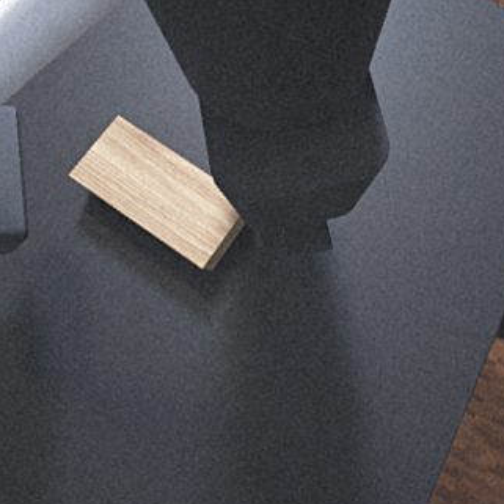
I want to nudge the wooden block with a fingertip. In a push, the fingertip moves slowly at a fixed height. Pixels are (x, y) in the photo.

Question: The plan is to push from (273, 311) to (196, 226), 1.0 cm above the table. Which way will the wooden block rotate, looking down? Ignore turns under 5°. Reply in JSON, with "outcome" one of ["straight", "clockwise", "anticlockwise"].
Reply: {"outcome": "straight"}
